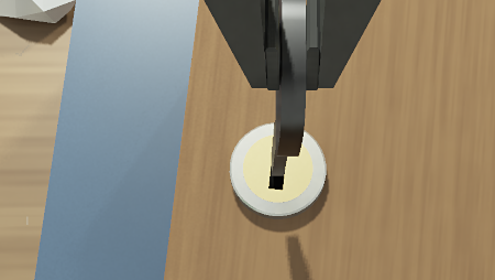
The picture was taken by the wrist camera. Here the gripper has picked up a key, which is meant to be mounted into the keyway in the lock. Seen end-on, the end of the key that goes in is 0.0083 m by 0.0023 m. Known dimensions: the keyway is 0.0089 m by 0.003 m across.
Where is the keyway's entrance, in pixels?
[277, 168]
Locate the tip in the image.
[277, 159]
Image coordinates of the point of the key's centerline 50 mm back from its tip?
[291, 62]
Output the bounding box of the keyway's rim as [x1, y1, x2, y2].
[268, 146, 287, 190]
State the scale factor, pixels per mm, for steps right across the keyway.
4.9
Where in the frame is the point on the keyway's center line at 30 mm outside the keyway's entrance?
[277, 120]
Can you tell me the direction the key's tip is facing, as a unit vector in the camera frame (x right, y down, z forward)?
[-0.06, 0.16, 0.99]
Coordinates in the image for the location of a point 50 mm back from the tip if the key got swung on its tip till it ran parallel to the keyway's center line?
[276, 58]
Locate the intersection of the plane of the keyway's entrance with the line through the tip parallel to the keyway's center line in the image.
[277, 173]
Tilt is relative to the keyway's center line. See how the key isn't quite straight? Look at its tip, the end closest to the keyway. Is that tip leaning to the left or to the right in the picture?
Left
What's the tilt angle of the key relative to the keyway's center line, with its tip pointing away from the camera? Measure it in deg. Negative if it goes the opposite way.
1
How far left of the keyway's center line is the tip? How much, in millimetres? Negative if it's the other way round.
0.1
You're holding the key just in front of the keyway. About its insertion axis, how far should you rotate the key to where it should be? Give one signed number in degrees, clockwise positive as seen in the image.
+6°
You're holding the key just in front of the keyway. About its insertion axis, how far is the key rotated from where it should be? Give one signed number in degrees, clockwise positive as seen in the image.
-6°
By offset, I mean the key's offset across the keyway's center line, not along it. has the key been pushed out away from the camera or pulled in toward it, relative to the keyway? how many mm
pulled in toward the camera, 1.0 mm
